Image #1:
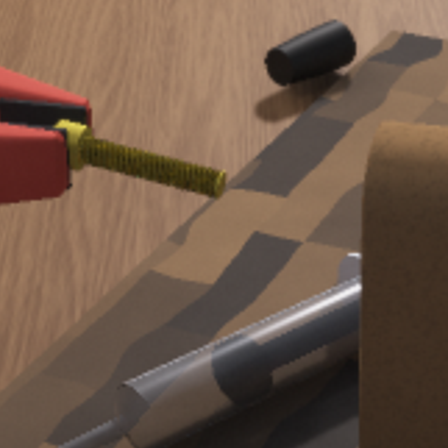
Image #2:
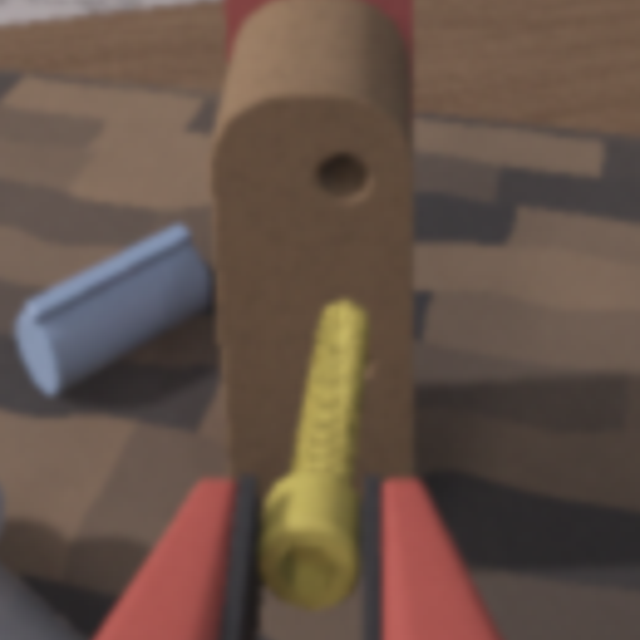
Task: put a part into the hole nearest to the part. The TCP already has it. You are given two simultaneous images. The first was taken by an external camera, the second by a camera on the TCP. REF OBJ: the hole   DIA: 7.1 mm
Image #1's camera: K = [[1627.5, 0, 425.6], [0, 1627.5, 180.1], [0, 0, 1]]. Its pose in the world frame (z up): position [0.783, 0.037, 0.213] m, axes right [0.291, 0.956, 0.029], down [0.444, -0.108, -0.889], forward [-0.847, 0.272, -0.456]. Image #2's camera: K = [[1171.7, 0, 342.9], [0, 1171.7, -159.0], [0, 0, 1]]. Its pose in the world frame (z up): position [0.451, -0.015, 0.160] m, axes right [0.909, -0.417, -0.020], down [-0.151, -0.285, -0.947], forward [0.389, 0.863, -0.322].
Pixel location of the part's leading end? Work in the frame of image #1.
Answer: [222, 185]
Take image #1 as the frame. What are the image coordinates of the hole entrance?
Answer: [370, 203]
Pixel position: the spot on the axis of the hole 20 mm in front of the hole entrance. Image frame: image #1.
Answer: [272, 193]
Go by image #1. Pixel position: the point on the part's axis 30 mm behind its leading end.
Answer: [81, 148]
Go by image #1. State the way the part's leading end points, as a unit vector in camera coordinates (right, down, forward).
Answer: [0.96, 0.25, -0.12]
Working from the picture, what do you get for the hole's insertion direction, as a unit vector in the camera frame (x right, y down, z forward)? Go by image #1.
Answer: [0.99, 0.10, -0.13]
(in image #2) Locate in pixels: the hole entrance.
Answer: [342, 179]
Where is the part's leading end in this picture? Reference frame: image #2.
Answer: [345, 324]
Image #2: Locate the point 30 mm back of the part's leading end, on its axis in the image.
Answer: [315, 519]
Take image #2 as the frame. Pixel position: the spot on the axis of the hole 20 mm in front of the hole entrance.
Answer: [338, 274]
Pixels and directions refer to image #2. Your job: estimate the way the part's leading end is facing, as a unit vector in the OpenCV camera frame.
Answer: [0.09, -0.19, 0.98]
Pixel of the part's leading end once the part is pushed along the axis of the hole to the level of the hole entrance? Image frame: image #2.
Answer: [350, 172]
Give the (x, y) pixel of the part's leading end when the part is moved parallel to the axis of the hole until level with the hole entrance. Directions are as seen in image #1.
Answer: [369, 200]
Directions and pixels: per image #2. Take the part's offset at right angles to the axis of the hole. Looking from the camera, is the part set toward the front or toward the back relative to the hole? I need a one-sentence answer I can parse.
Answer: It is set toward the front.
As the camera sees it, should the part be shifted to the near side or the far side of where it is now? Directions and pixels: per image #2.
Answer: the far side
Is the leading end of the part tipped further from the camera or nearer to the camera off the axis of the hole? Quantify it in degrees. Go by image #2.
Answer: Further, 7.6°
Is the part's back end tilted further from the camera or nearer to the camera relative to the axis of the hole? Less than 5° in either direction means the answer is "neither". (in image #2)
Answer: Nearer
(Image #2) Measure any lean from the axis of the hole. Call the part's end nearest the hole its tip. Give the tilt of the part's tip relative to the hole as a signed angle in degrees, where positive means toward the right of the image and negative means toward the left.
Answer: +4.1°
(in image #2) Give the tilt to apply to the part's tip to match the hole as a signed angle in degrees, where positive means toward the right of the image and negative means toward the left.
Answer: -4.1°
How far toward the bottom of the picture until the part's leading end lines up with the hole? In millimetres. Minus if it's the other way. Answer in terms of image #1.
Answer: 0.5
